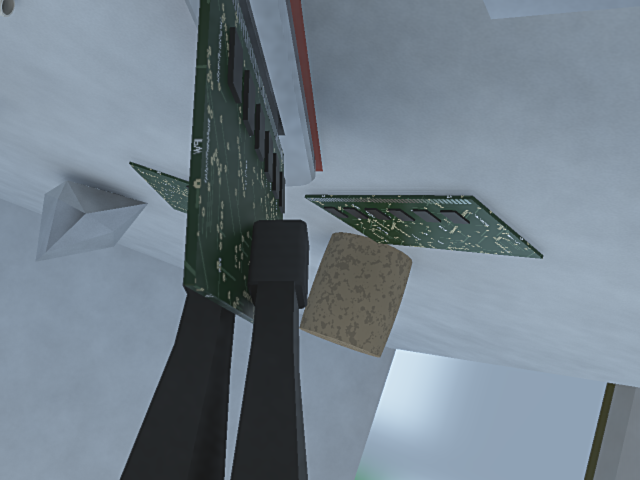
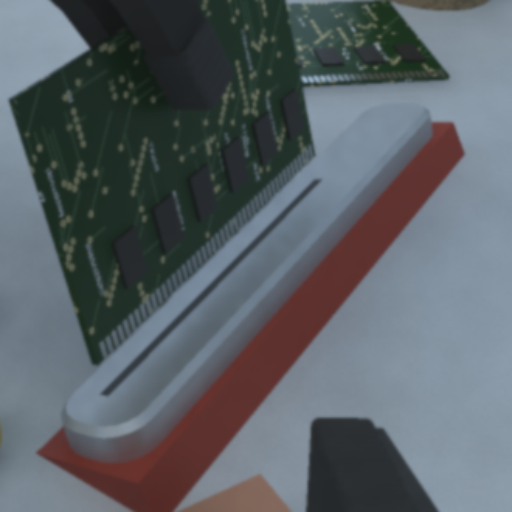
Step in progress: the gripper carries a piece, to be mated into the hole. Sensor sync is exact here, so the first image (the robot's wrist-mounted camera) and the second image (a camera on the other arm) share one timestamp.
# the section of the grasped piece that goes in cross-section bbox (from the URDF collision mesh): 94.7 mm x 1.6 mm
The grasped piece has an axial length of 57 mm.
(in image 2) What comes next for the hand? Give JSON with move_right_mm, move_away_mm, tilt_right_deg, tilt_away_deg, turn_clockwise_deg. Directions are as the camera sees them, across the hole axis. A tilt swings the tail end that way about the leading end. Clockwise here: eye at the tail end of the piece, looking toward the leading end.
{"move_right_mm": 0.1, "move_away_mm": -0.1, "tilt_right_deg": 0, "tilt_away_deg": 0, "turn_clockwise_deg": 0}
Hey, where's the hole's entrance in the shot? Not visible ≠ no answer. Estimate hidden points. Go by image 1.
(258, 51)
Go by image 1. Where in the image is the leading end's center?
(258, 77)
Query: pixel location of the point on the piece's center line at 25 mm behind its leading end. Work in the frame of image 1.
(255, 177)
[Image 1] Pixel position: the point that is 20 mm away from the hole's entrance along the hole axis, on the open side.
(255, 129)
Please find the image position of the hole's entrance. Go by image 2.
(225, 272)
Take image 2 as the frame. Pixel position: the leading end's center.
(218, 247)
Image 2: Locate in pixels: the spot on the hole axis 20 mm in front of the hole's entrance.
(206, 196)
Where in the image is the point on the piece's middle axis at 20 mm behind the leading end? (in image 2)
(199, 168)
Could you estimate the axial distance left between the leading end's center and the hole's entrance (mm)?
7
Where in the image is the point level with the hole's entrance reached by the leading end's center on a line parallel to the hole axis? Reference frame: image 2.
(224, 272)
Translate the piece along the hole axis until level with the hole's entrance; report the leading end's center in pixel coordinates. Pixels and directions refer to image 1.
(258, 51)
